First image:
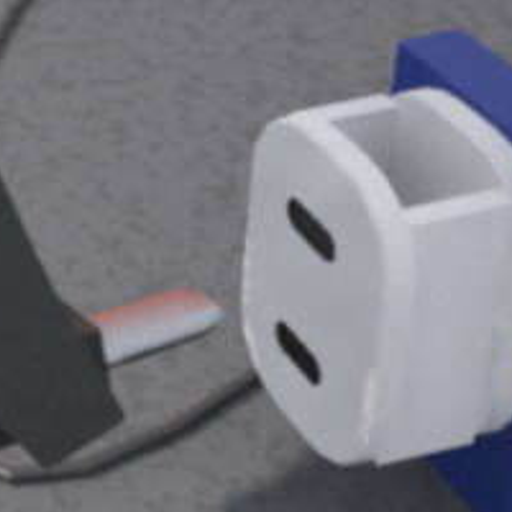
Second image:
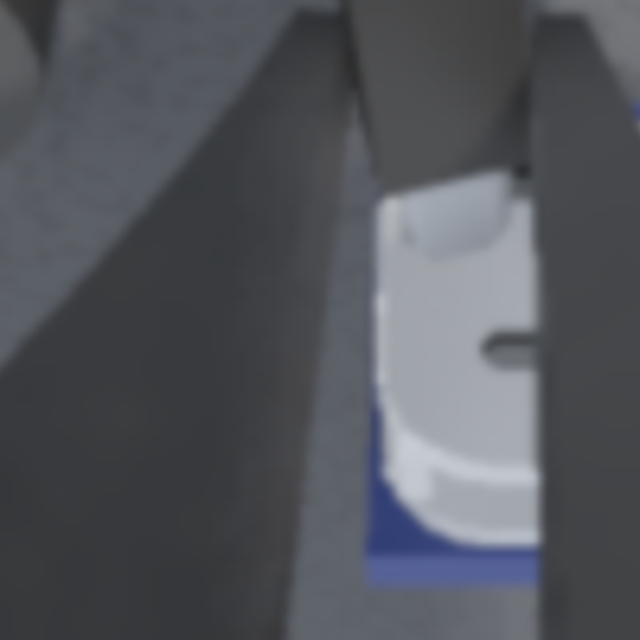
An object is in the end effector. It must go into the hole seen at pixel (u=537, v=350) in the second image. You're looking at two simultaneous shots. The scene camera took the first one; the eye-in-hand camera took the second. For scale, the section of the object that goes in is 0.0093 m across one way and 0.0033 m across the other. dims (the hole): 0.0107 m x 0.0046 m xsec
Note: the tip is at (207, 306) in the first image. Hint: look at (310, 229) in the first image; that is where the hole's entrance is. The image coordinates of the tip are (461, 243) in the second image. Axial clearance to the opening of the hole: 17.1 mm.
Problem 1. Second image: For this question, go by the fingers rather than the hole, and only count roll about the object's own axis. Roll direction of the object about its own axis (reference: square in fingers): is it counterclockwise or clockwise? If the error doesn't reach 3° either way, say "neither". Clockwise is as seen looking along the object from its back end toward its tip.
Counterclockwise
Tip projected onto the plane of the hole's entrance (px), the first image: (343, 275)
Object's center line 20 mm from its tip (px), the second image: (441, 102)
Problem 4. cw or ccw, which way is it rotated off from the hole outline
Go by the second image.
ccw
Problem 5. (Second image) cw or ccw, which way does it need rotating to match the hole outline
cw
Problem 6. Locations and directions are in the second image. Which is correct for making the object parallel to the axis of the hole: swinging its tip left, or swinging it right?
Left
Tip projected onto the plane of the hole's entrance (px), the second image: (461, 333)
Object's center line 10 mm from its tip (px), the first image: (129, 332)
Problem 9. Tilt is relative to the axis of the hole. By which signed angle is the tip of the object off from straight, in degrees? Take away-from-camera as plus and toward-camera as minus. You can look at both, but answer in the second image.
-3°
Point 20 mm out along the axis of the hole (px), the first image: (155, 263)
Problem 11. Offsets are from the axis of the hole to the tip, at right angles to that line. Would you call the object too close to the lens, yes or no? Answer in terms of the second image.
No
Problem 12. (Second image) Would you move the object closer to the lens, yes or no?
Yes
